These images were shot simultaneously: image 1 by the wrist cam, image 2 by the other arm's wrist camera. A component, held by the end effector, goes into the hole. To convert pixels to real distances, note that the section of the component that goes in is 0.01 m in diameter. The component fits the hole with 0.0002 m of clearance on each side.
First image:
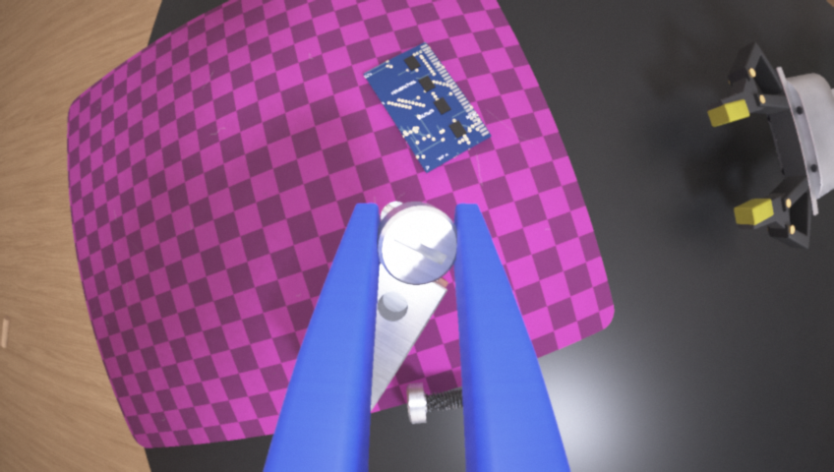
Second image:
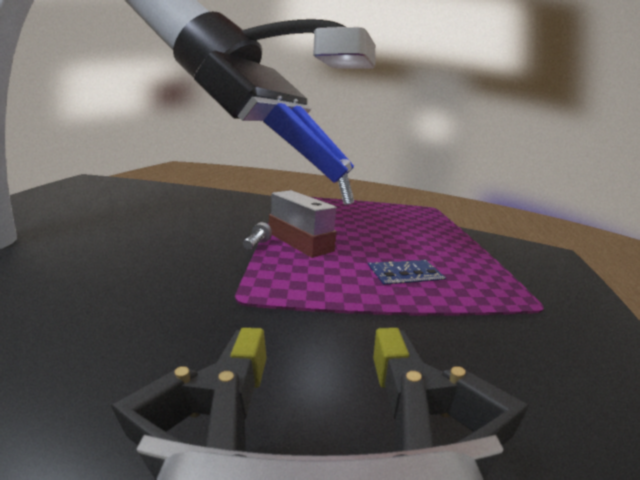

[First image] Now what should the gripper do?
Swing the component's tail end 12° left and 17° up in the image, pivoting on its leading end. Shift the component 1.4 mm left and 29.9 mm down in the image. Then guide it straight in.
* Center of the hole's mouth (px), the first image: [392, 306]
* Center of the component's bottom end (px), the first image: [395, 216]
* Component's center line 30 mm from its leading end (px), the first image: [414, 240]
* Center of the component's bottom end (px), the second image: [348, 202]
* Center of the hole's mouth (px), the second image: [316, 204]
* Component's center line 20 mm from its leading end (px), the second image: [343, 181]
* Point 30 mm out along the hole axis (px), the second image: [318, 171]
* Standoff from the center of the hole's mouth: 6.7 mm
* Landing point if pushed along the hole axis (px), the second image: [348, 209]
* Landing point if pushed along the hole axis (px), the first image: [396, 218]
